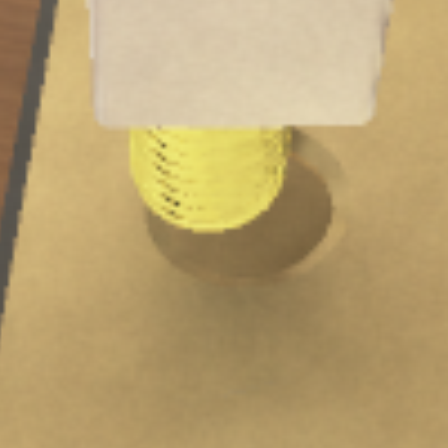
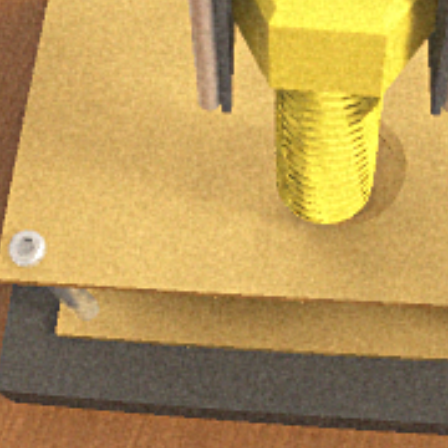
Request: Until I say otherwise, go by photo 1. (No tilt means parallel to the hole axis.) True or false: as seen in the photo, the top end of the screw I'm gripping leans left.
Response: False

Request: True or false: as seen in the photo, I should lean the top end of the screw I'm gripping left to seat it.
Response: True

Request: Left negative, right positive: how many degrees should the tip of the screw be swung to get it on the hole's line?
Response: 5°

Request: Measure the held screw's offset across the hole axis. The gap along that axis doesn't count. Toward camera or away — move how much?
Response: 3.2 mm toward the camera.

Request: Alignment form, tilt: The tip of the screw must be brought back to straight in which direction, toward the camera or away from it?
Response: The tip must be brought back 10° toward the camera.

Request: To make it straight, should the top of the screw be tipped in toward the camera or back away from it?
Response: It should be tipped 10 degrees back away from the camera.

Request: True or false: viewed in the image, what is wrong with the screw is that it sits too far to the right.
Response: False

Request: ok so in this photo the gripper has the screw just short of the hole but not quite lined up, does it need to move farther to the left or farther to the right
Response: farther to the right
